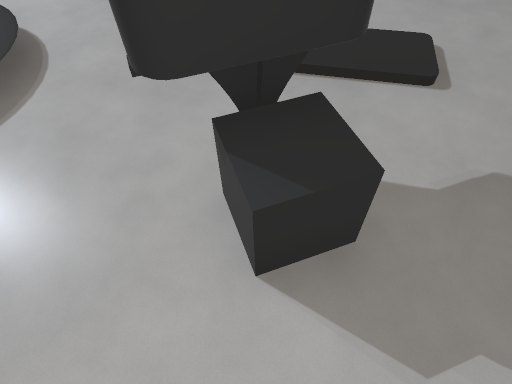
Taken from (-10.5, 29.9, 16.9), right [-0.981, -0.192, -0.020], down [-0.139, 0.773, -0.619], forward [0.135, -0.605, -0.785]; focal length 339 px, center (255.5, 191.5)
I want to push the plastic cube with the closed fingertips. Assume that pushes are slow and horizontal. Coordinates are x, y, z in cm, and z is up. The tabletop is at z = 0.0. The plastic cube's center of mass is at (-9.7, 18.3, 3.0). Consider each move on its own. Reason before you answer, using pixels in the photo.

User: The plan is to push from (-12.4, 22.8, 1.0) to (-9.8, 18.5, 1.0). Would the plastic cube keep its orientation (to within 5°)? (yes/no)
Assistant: Center of mass: (288, 184)
Path: (328, 287) to (287, 209)
The line of the push goes through the center of mass.
That leaves almost no lever to turn it.
Answer: yes

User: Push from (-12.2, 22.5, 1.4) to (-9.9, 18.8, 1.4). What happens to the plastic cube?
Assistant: Center of mass: (288, 184)
Path: (325, 277) to (289, 209)
The line of the push goes through the center of mass.
That leaves almost no lever to turn it.
Answer: It slides along with almost no turn.

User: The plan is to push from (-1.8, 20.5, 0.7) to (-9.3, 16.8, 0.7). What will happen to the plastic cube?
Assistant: Center of mass: (288, 184)
Path: (144, 219) to (282, 187)
Looking along the push, its line passes 1.6 cm left of the center of mass.
Pushing on the left turns it clockwise.
Answer: It slides, and turns clockwise by about 25° (seen from above).

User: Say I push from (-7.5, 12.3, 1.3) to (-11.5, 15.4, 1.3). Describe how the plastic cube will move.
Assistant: Center of mass: (288, 184)
Path: (267, 129) to (322, 170)
Looking along the push, its line passes 3.4 cm left of the center of mass.
Pushing on the left turns it clockwise.
Answer: It slides, and turns clockwise by about 25° (seen from above).
